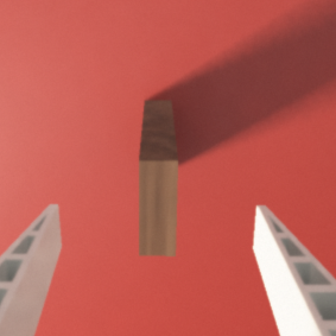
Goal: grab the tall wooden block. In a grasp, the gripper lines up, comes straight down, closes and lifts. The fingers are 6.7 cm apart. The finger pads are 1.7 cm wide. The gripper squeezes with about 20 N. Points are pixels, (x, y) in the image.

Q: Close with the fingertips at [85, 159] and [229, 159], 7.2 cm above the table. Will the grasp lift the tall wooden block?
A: Yes
